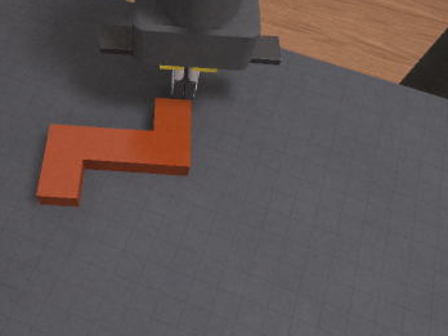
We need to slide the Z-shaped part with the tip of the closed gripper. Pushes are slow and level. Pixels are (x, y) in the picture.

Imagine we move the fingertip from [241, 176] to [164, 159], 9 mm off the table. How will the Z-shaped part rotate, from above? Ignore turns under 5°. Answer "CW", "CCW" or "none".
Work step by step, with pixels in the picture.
In the picture, it goes mostly left.
The center of mass is at [119, 150].
The push's line passes through the center of mass.
Pushing left, through the center of mass, slides it with almost no turn.
Answer: none
